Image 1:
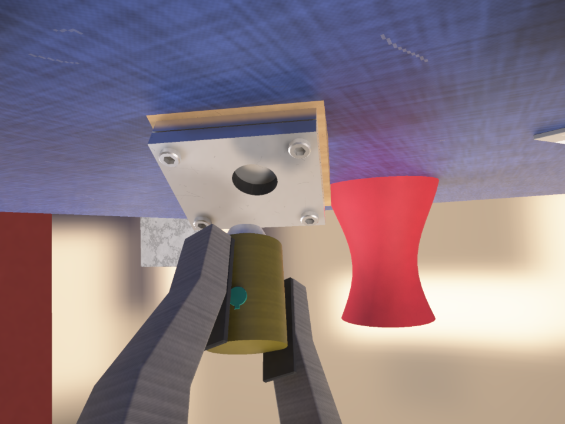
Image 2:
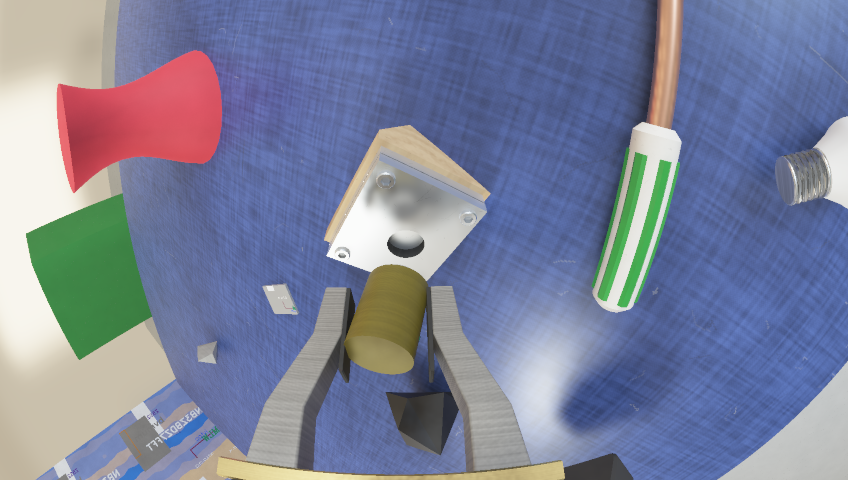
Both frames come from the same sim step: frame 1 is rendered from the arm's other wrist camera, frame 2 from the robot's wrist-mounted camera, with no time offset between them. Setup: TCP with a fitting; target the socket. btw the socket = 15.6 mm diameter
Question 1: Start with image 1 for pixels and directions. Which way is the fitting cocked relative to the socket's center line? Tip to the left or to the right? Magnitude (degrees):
Left, 7°
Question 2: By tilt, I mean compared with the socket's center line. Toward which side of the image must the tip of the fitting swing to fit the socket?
Right
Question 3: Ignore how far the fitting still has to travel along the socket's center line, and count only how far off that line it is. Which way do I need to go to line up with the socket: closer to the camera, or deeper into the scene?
Closer to the camera.
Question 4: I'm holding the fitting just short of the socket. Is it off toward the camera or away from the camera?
It's off away from the camera.
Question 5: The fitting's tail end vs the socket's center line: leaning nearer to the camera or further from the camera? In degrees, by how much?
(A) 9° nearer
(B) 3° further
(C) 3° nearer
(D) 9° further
D
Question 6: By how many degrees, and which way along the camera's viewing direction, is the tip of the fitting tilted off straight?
9° toward the camera
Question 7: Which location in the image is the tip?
(245, 231)
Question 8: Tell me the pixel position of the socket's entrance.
(254, 180)
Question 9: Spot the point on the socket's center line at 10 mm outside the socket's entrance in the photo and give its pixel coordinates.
(251, 203)
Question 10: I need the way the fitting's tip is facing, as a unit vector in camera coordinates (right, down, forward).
[-0.05, -0.88, 0.47]
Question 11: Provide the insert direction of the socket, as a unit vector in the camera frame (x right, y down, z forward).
[0.05, -0.79, 0.62]
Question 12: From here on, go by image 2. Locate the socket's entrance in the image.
(405, 244)
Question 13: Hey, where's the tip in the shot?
(401, 275)
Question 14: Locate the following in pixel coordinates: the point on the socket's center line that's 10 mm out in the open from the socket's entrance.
(405, 262)
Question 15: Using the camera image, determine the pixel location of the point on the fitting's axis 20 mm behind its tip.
(389, 317)
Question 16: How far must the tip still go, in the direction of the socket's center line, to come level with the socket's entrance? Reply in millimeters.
19 mm
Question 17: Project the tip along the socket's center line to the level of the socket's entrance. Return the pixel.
(402, 240)
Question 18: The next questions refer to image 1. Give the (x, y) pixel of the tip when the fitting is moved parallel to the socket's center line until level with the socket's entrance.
(251, 185)
